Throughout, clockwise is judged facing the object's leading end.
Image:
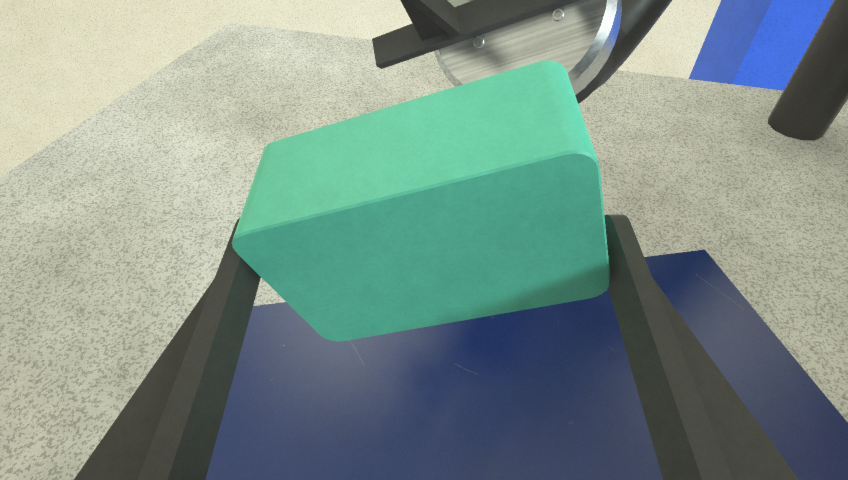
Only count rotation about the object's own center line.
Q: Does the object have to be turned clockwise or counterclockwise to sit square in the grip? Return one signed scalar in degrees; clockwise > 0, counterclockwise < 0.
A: -18
